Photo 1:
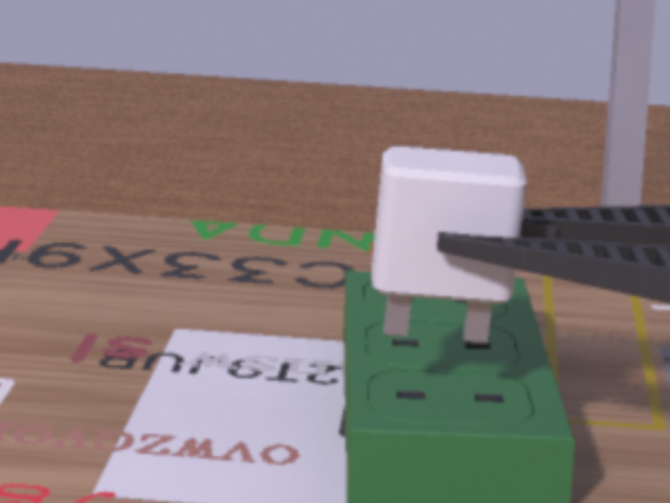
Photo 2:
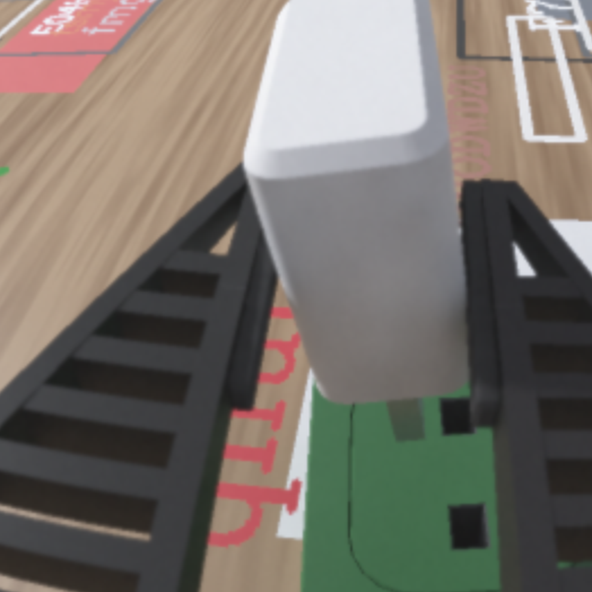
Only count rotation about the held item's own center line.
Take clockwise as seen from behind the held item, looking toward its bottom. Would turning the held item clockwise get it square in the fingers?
yes
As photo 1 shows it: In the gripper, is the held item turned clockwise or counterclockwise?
counterclockwise
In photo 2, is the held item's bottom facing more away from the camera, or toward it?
away
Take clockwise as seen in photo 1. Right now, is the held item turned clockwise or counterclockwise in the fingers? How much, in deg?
counterclockwise, 3 degrees
